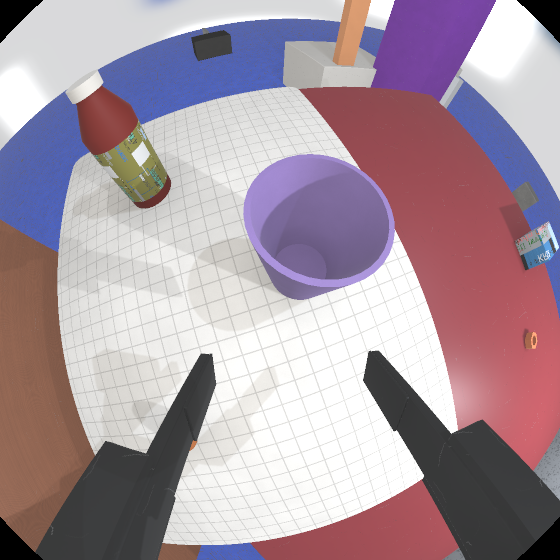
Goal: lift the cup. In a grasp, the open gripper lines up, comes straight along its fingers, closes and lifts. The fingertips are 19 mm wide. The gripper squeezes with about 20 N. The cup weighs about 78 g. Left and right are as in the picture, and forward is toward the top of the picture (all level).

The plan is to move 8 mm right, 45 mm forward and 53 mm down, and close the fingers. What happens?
It slips out as the fingers close.
